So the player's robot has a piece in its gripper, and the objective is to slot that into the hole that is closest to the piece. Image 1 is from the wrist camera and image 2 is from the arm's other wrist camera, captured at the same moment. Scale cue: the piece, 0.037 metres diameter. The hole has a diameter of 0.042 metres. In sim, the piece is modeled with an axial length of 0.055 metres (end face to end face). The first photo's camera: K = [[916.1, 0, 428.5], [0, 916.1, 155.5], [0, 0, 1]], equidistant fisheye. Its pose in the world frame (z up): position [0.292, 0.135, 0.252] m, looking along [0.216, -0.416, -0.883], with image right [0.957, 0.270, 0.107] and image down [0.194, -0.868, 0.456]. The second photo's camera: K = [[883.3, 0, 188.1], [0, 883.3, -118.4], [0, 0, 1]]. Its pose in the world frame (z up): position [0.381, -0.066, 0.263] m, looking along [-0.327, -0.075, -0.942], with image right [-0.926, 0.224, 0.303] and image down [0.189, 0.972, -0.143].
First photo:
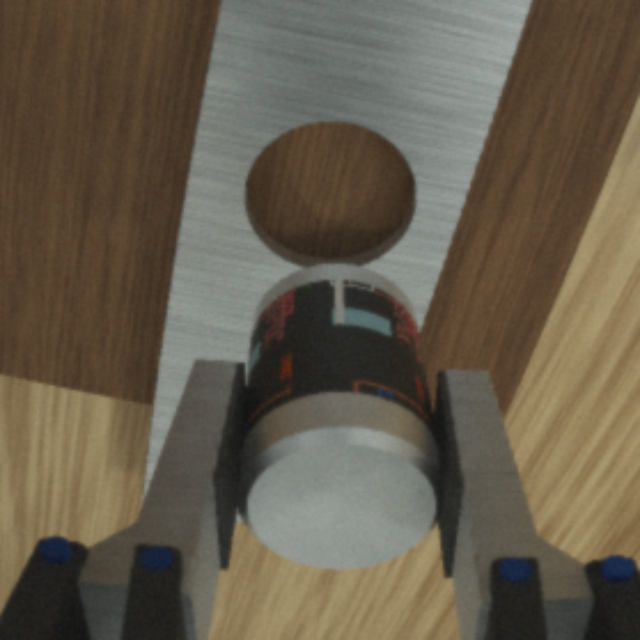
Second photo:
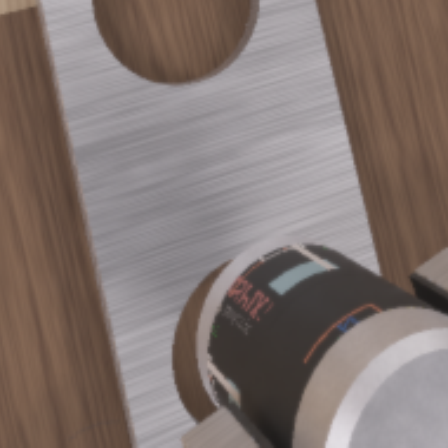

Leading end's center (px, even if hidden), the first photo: (334, 329)
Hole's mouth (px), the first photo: (330, 199)
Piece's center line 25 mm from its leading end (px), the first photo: (337, 401)
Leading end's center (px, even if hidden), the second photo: (280, 329)
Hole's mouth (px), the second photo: (258, 347)
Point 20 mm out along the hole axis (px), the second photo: (294, 380)
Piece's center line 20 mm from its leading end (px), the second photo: (327, 370)
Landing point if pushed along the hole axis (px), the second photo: (228, 286)
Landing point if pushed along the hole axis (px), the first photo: (332, 254)

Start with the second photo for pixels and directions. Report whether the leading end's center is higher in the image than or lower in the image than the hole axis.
Higher

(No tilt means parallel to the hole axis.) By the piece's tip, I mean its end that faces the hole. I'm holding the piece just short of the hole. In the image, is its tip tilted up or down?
Up

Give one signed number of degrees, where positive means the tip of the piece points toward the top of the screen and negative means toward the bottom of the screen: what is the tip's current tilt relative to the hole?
2

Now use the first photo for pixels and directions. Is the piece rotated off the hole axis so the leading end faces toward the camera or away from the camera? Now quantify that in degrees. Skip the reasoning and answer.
Away, 2°
